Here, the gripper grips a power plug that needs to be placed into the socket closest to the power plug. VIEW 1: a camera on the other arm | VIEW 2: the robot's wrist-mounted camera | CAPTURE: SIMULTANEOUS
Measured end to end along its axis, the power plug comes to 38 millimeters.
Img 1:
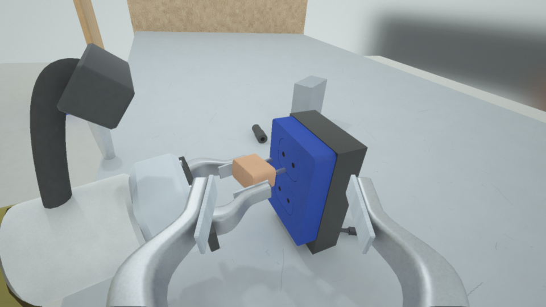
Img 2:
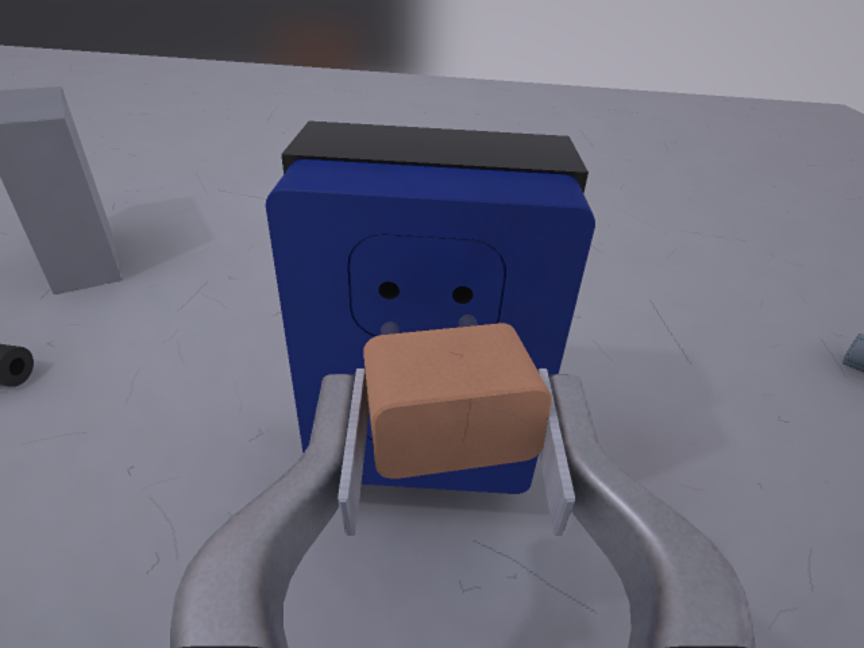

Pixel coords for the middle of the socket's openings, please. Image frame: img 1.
(288, 159)

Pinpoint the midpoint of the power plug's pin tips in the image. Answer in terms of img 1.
(278, 164)

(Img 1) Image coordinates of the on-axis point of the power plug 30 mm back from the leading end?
(250, 173)

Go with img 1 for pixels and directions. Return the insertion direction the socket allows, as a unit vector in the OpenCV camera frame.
[0.90, -0.18, 0.39]

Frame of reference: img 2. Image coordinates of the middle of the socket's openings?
(425, 292)

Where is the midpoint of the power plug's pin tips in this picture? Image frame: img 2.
(428, 324)

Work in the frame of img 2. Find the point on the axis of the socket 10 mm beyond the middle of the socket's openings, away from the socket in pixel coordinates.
(423, 315)

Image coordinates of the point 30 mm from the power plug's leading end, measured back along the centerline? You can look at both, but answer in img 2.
(454, 406)

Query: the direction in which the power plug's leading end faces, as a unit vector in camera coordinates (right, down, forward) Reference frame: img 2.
[-0.17, -0.53, 0.83]

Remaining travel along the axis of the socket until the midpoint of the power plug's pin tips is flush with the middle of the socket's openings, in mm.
10.9 mm

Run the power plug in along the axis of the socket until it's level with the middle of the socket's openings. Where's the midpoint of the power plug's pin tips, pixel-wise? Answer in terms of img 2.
(430, 299)

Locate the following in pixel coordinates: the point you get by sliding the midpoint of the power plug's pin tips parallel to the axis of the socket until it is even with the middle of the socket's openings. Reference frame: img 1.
(288, 162)

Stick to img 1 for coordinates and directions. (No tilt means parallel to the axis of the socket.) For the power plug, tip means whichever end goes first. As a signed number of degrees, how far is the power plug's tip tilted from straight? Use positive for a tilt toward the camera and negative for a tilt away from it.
-12°

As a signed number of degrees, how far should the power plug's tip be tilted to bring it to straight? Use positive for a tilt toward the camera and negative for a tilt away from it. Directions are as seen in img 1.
+12°

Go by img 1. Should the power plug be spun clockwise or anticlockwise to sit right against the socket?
clockwise

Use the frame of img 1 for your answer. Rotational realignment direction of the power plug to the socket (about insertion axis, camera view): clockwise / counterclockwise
clockwise

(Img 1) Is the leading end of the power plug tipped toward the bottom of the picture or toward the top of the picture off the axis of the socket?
up

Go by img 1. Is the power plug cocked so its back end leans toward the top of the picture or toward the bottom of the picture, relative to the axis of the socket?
down
